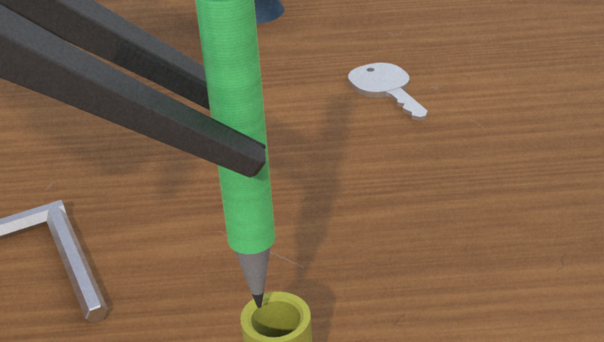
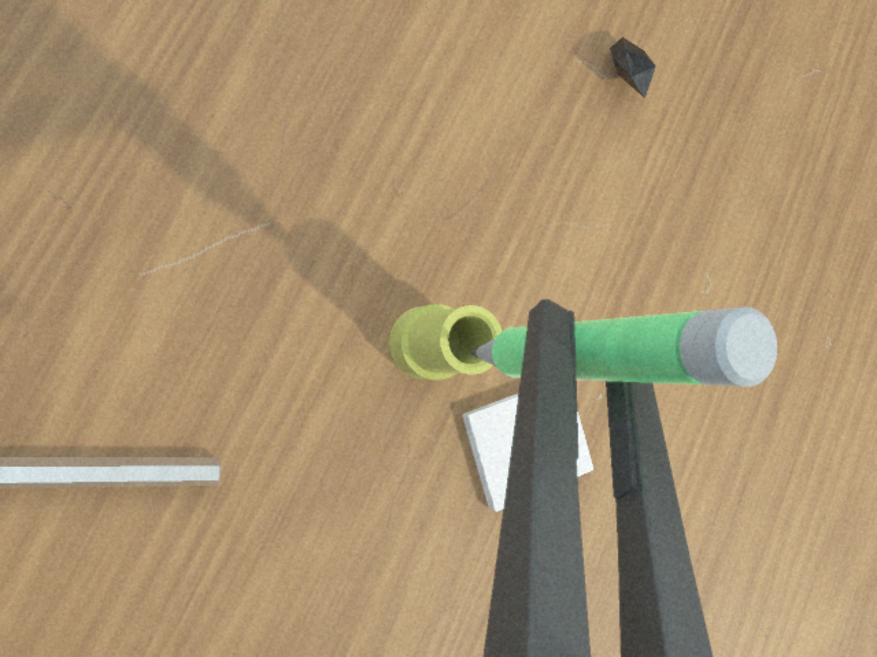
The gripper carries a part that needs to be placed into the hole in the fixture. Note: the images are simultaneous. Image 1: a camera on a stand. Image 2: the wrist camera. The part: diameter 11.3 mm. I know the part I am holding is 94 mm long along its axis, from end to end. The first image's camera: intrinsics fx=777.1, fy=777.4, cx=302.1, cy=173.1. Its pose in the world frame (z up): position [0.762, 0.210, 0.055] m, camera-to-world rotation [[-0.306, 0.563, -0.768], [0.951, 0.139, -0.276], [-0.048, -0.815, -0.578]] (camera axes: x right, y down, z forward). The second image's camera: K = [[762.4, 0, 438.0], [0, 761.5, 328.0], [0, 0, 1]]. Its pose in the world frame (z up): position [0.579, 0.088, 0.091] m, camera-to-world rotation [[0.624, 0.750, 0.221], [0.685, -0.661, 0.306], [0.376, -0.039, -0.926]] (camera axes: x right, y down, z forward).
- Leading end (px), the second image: (472, 353)
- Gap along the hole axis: 4 mm

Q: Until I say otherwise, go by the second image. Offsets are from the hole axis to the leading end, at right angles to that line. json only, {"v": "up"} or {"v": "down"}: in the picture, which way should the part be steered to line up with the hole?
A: {"v": "up"}
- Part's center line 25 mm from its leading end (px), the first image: (250, 230)
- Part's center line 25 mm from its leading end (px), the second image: (519, 352)
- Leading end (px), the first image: (259, 306)
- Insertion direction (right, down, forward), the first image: [0.05, 0.81, 0.58]
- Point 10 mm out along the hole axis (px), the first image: (272, 287)
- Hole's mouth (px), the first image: (275, 316)
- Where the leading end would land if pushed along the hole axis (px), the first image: (260, 317)
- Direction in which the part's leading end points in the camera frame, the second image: [-0.38, 0.04, 0.93]

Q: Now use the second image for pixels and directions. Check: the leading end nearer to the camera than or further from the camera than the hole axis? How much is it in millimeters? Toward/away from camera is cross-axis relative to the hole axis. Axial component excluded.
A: 2 mm nearer

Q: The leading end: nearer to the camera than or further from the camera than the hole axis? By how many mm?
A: 2 mm nearer
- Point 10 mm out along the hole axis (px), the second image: (489, 338)

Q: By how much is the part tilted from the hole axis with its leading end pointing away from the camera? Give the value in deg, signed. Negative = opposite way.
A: 0
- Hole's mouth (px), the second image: (472, 339)
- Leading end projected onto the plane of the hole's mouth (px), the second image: (466, 353)
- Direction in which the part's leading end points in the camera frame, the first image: [0.05, 0.81, 0.58]
